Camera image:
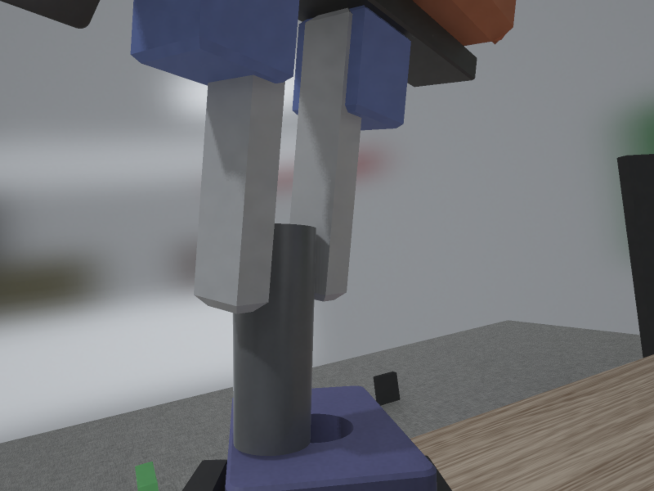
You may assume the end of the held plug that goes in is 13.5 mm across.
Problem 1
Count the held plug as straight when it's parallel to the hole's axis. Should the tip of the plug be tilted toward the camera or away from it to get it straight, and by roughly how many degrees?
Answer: Away from the camera, 3°
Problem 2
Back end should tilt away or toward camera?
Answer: toward
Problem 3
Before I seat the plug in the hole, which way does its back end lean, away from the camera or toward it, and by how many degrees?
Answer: Away from the camera, by 3 degrees.
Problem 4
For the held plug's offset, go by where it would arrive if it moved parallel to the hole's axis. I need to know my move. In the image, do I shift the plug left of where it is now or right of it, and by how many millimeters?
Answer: Right of it, 7.4 mm
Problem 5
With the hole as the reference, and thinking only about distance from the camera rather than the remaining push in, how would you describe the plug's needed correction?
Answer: Further from the camera
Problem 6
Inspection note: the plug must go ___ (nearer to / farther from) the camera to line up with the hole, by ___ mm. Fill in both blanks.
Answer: Farther from, 7.1 mm
